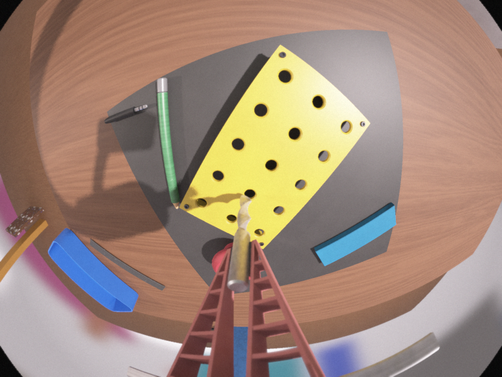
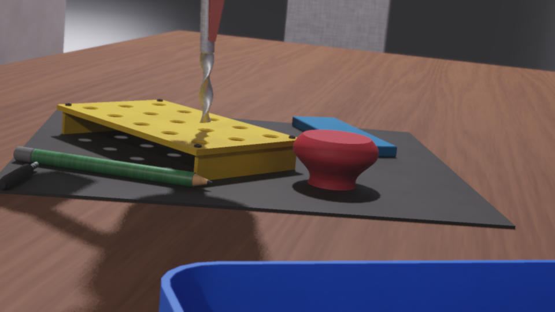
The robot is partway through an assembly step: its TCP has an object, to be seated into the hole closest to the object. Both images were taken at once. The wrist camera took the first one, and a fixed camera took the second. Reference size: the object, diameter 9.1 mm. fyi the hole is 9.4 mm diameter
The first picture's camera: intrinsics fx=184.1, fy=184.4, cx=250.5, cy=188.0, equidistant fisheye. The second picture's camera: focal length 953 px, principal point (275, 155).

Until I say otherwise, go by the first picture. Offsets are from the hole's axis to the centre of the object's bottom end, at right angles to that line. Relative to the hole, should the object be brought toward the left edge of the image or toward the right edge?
It should be brought toward the right edge.
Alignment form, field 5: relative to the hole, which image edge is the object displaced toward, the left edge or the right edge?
Left edge
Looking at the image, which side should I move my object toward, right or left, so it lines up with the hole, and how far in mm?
Right, 3.0 mm
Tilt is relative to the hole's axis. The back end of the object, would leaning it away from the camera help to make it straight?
Yes
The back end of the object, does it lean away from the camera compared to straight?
No
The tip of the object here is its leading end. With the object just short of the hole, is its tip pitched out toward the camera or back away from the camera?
Back away from the camera
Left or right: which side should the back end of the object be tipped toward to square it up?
Right
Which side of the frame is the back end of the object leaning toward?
Left
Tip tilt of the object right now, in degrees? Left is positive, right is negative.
-1.6°
